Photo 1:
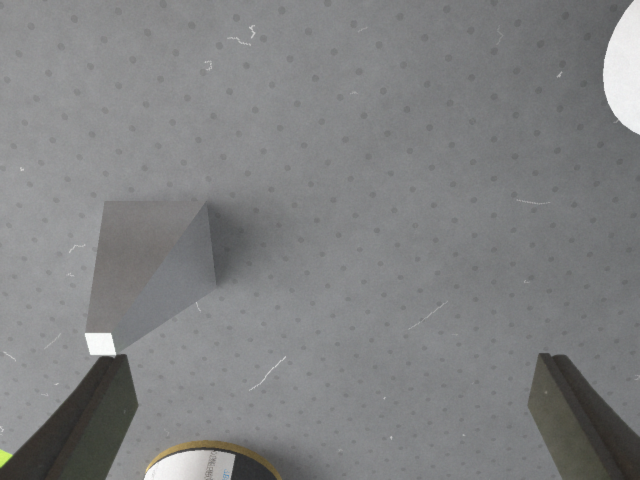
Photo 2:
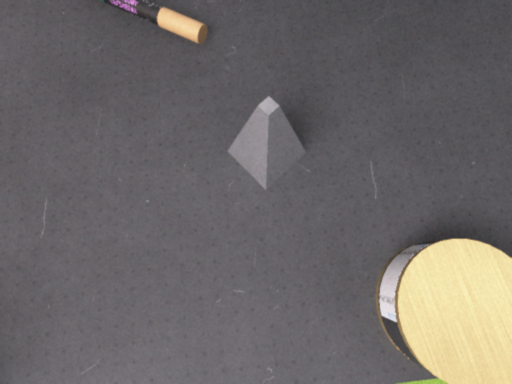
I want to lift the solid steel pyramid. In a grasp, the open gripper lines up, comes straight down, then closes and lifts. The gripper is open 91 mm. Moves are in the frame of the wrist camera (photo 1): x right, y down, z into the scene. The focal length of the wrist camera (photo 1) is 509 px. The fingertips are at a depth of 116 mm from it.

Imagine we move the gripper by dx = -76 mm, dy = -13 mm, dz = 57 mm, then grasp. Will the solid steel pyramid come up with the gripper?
Yes.
